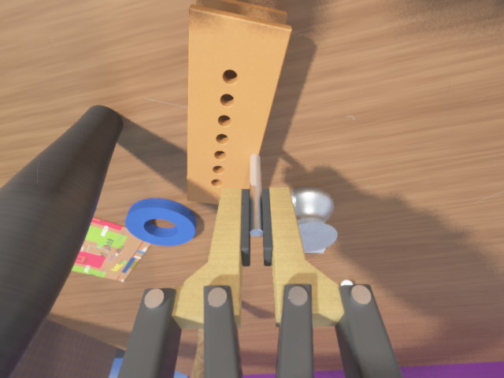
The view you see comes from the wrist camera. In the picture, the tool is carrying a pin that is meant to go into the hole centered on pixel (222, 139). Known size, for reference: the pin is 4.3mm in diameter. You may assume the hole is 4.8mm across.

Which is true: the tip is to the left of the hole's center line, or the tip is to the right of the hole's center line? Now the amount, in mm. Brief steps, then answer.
Tip at (255, 157), hole at (222, 139)
Gap along the axis ≈ 0.1 mm
Pushed straight in, it lands at (255, 157)
Its miss has a component of 33.5 px to the right
Scale that way ≈ 2.52 px/mm
Offset = 33.5 / 2.52 = 13.3 mm
=> 13.3 mm right

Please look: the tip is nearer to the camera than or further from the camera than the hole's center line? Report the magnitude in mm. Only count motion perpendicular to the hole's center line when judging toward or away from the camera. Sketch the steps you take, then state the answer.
Tip at (255, 157), hole at (222, 139)
Gap along the axis ≈ 0.1 mm
Pushed straight in, it lands at (255, 157)
Its miss has a component of 16.6 px further from the camera
Scale that way ≈ 1.97 px/mm
Offset = 16.6 / 1.97 = 8.4 mm
=> 8.4 mm further
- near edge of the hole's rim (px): (222, 134)
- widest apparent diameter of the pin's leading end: 10 px
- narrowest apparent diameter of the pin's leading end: 8 px
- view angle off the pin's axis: 41°
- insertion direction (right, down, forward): [-0.01, -0.73, 0.68]
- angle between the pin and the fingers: 0°
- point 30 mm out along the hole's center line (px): (215, 198)
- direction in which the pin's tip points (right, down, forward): [-0.01, -0.73, 0.68]
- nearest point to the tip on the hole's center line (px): (222, 139)
